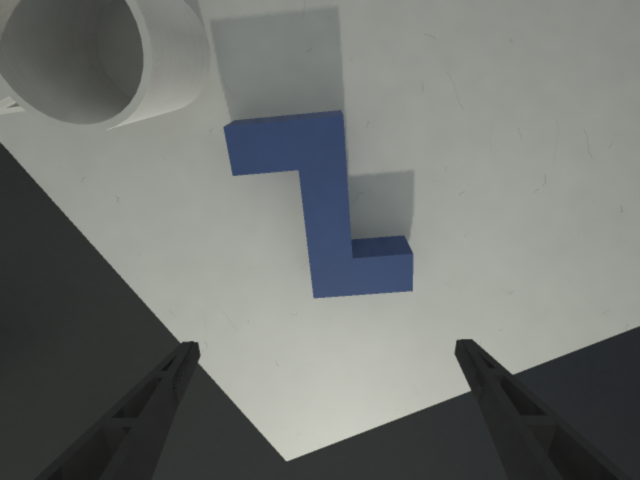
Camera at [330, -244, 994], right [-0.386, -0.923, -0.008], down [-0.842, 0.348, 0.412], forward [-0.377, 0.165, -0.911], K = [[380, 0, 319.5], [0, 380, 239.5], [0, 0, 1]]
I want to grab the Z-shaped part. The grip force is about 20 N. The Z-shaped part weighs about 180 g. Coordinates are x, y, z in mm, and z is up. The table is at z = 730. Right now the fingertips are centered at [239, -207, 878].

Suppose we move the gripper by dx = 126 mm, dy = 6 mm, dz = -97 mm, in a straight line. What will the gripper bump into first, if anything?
The mug
